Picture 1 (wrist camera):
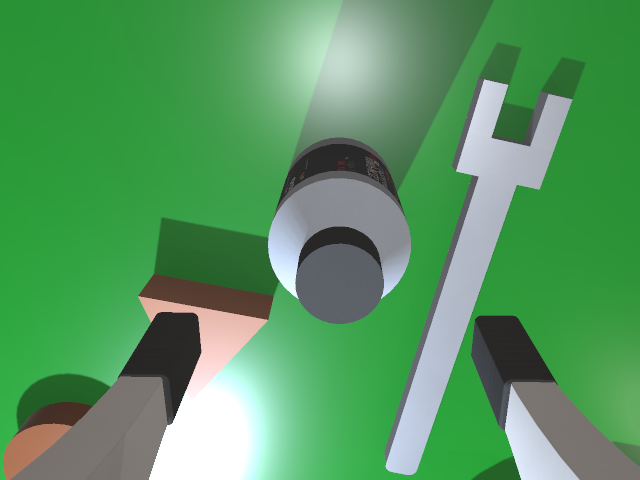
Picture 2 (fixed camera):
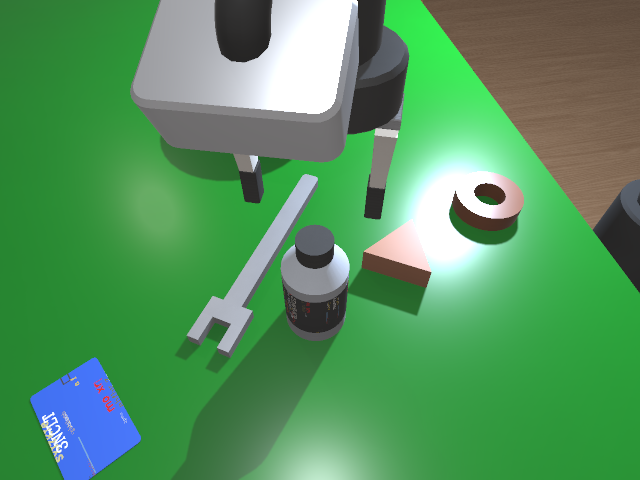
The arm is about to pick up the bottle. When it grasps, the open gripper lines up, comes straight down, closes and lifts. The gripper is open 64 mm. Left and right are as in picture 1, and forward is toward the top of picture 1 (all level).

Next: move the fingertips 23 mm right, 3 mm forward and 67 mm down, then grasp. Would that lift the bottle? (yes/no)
no
